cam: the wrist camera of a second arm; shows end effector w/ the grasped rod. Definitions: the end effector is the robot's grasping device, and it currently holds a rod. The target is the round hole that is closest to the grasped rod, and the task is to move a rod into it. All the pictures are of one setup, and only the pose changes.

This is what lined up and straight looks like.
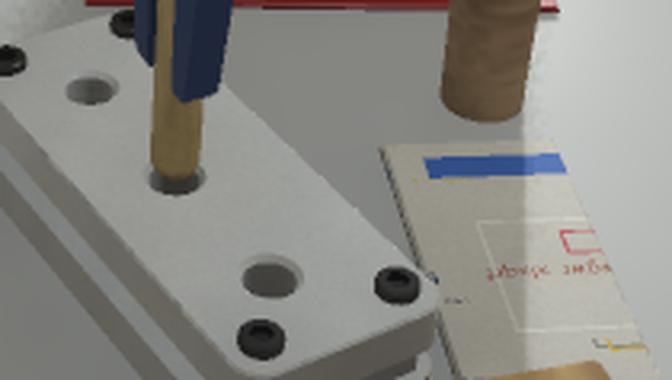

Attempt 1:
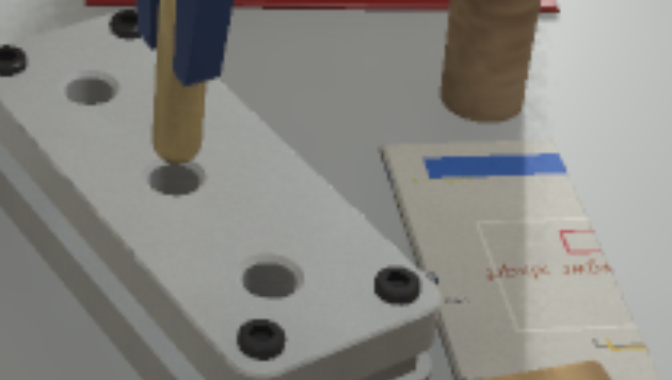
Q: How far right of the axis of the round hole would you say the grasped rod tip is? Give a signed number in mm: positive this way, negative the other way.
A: 0.1

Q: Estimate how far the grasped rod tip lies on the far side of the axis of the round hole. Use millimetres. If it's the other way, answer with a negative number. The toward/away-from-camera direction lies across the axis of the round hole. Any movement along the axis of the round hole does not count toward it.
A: 0.1

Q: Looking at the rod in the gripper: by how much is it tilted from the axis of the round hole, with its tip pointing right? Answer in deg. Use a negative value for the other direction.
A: 0

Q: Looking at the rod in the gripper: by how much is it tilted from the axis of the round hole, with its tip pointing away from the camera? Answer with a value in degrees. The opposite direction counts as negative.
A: 0
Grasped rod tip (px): (176, 159)
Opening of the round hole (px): (174, 175)
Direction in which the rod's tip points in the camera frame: [-0.05, 0.88, 0.47]

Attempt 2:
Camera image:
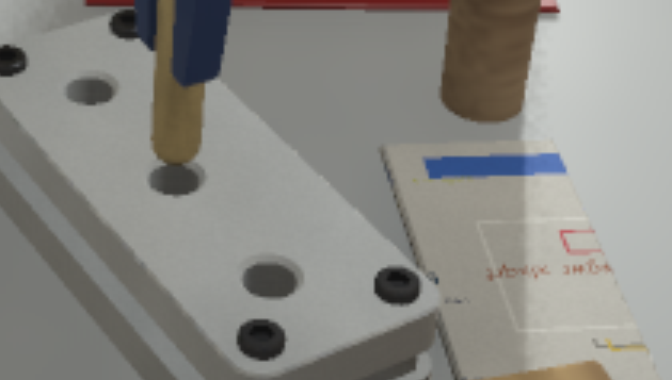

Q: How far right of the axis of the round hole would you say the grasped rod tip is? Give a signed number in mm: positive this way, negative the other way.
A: 0.0

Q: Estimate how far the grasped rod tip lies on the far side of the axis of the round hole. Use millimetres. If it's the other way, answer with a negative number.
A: 0.0

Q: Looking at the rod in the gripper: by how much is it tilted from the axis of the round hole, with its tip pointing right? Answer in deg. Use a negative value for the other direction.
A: 0

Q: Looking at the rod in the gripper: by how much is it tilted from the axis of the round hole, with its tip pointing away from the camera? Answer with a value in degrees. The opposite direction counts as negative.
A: 0
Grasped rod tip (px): (175, 160)
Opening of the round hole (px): (174, 175)
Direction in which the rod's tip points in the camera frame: [-0.04, 0.88, 0.47]

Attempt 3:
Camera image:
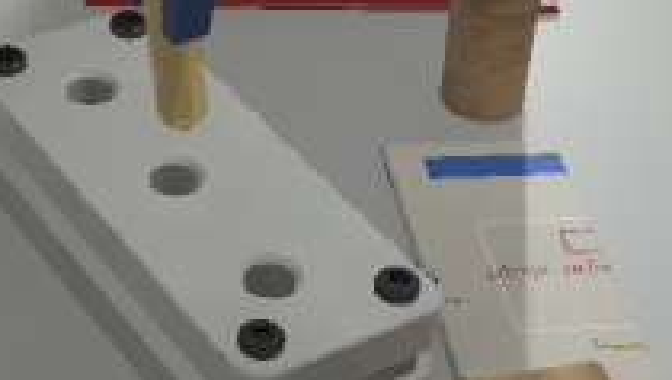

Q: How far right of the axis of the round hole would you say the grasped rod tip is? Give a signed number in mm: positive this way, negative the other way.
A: 1.0

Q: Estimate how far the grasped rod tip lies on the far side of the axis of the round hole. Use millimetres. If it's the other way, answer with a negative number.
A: -1.7

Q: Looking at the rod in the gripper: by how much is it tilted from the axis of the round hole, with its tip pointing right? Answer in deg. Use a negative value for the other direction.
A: 9

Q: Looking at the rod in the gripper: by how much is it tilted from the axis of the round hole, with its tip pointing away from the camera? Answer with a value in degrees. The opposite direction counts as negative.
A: -4
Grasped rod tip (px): (184, 126)
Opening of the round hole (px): (174, 175)
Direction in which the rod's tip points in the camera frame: [0.10, 0.91, 0.40]
